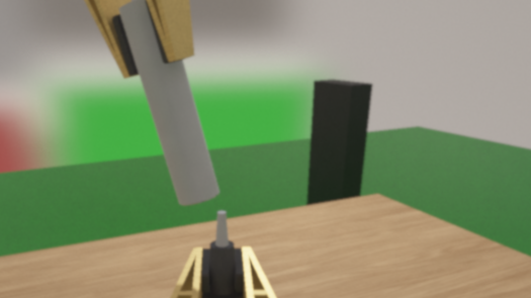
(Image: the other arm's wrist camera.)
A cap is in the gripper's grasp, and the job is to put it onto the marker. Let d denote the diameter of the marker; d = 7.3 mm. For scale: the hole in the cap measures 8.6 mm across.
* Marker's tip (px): [221, 212]
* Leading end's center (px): [199, 198]
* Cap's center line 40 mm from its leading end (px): [154, 43]
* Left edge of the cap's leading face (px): [179, 203]
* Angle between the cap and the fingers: 0°
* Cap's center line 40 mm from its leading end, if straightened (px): [194, 36]
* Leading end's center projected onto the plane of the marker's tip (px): [199, 203]
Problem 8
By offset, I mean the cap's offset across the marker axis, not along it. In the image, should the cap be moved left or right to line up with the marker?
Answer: Right
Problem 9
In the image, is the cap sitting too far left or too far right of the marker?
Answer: Left
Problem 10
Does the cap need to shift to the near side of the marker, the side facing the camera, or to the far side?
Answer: near
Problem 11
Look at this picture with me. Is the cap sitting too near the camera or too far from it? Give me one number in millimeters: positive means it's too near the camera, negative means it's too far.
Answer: -7 mm
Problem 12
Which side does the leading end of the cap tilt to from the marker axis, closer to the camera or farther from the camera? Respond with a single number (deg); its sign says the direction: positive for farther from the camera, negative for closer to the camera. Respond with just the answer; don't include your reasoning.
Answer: -5
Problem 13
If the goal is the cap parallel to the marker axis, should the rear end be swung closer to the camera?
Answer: Yes
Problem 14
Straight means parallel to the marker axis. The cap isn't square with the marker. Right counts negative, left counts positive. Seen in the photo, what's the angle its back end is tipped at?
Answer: 14°
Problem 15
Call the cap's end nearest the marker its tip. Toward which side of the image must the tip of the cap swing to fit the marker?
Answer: Left
